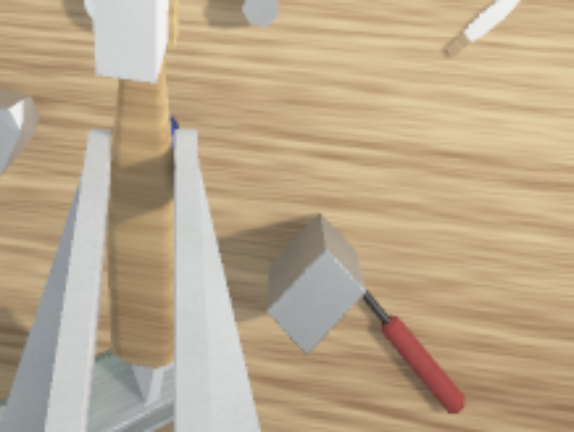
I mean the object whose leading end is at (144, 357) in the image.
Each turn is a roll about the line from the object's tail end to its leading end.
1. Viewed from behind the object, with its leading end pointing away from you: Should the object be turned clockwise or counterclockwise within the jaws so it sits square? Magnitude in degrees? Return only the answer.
10° counterclockwise
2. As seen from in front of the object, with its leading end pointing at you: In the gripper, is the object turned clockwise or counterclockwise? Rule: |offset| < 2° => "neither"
Counterclockwise
